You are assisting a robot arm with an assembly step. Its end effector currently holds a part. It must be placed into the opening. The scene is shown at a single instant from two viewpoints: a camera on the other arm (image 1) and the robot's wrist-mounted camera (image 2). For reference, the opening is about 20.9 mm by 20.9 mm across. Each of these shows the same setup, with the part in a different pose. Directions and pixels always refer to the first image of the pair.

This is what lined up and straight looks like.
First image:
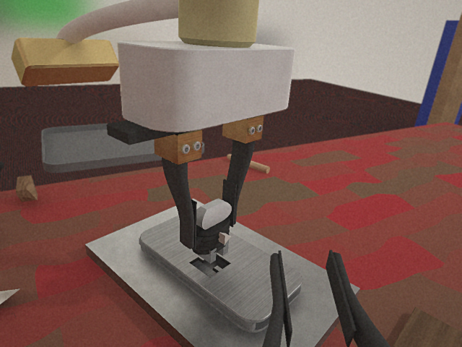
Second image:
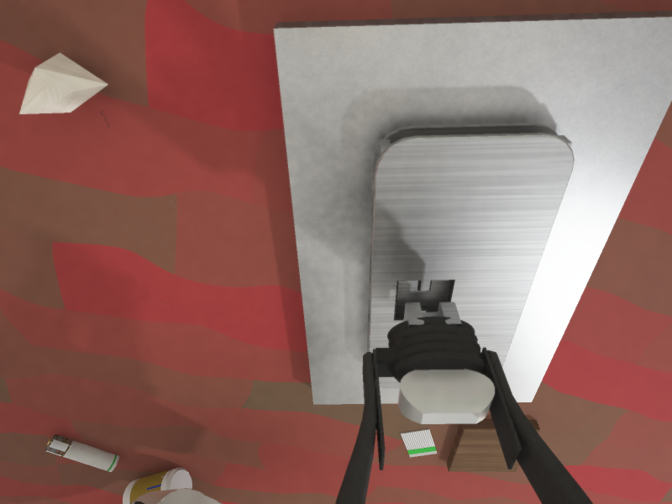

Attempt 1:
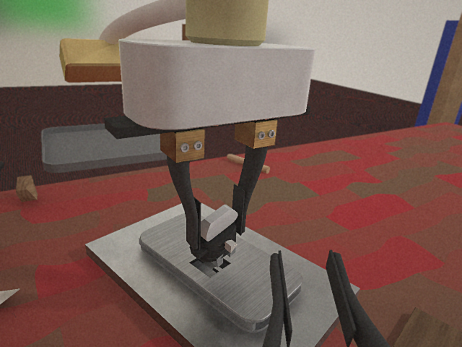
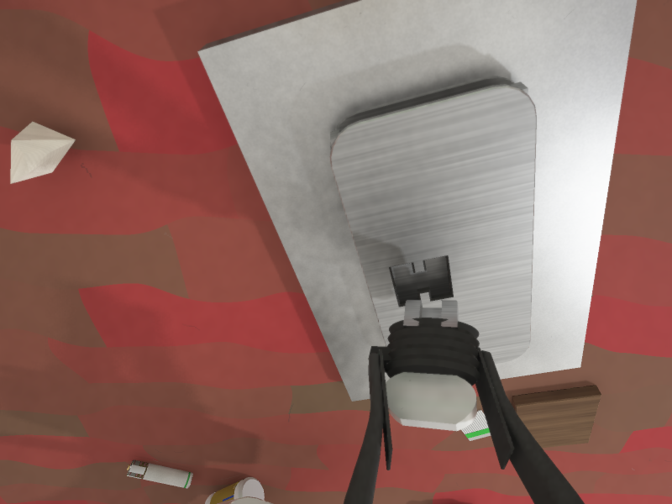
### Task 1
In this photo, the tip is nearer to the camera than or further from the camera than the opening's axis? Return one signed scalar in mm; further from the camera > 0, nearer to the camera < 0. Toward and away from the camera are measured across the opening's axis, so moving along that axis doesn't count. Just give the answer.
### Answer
-2.8
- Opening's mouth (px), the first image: (210, 262)
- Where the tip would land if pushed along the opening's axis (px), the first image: (217, 265)
